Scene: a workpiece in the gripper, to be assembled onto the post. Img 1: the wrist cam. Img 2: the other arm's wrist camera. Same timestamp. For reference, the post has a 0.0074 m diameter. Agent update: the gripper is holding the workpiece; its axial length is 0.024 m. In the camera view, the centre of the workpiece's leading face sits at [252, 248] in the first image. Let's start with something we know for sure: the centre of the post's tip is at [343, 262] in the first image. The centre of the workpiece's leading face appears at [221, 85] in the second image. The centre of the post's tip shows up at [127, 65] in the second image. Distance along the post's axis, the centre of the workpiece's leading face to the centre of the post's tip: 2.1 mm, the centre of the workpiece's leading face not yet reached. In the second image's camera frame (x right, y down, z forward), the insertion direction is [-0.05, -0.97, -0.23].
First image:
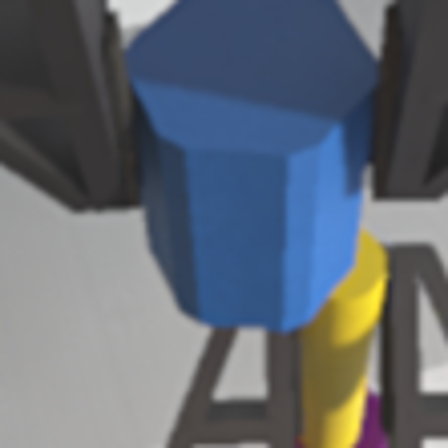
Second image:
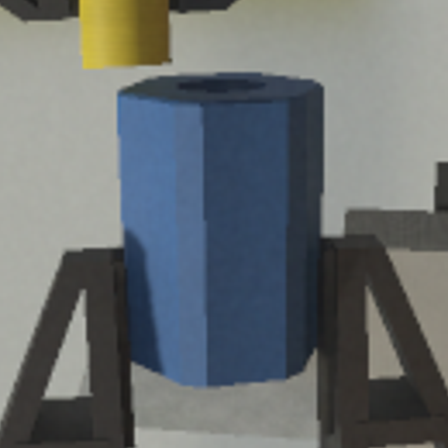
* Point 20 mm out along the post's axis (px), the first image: [355, 138]
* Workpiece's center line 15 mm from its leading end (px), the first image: [251, 139]
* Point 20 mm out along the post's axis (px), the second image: [140, 299]
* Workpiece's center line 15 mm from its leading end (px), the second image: [223, 254]
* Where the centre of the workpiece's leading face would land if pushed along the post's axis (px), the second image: [220, 60]
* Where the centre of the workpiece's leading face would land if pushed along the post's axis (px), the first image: [253, 259]

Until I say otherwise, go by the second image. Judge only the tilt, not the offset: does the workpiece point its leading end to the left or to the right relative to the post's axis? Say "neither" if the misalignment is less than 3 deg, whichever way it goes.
neither

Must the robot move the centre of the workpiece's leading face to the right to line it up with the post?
No

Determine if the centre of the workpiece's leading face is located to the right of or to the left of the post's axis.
Right

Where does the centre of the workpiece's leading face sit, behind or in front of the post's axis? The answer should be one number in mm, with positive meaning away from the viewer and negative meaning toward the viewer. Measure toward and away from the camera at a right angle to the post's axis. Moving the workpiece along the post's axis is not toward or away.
0.9

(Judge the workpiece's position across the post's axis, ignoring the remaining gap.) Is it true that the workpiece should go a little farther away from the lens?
No

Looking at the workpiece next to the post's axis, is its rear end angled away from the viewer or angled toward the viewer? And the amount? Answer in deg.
6 deg away
